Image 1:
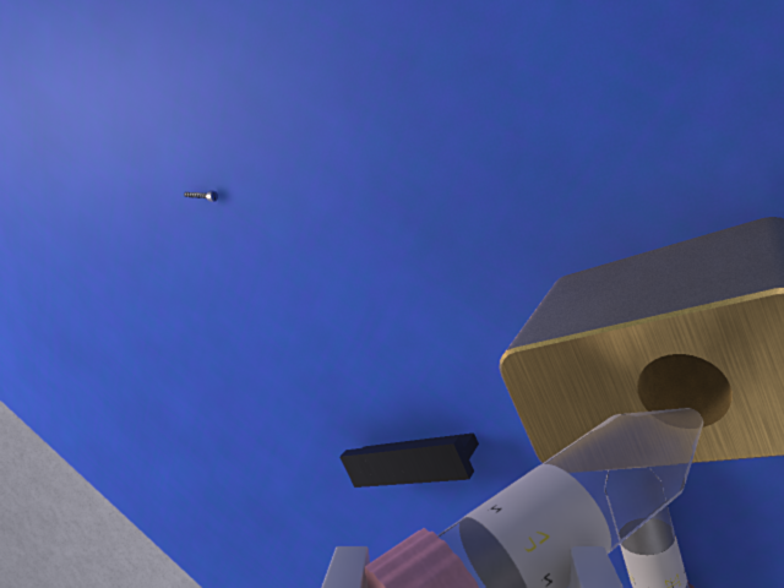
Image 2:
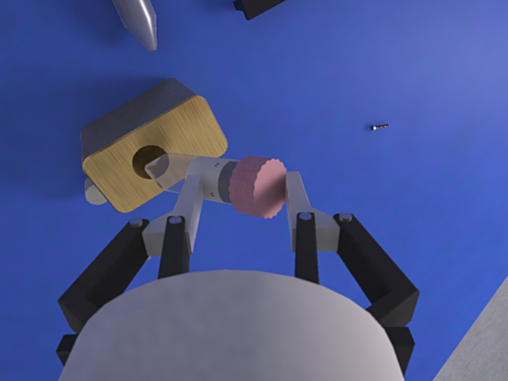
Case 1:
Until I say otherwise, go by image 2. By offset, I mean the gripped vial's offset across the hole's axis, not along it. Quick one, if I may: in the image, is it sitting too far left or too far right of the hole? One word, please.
left
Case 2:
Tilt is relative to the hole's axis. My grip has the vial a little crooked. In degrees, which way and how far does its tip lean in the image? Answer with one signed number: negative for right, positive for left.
31°
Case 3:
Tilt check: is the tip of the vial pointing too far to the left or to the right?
left
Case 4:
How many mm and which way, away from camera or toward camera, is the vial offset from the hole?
1.6 mm toward the camera.
